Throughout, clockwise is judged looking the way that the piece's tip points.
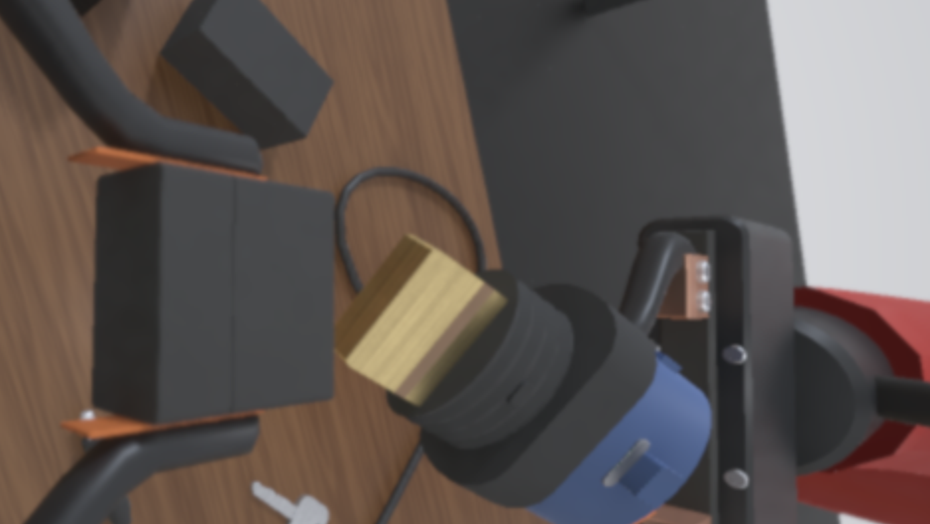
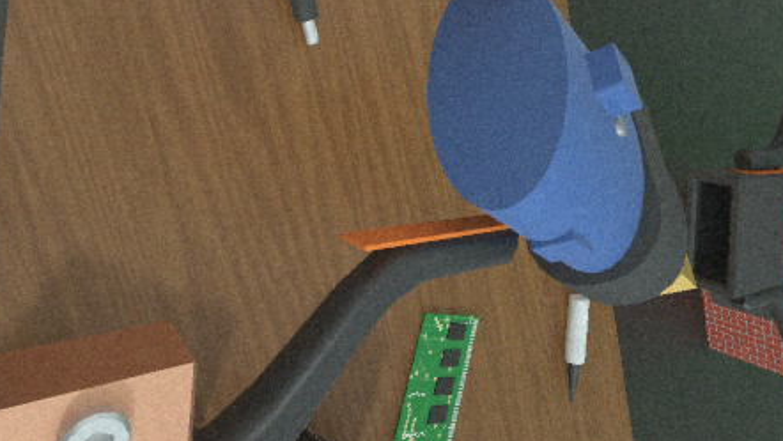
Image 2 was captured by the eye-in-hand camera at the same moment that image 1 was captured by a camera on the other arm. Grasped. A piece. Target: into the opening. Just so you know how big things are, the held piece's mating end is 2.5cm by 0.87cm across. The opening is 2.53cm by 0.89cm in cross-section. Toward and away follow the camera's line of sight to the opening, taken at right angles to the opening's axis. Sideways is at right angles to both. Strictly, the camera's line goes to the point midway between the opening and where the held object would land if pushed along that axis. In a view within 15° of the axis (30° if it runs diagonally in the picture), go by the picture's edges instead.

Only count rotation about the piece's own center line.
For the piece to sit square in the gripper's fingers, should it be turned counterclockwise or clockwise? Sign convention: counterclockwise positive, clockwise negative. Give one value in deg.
-26
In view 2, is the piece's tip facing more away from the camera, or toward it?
away
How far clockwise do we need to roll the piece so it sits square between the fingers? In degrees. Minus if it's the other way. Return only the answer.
26
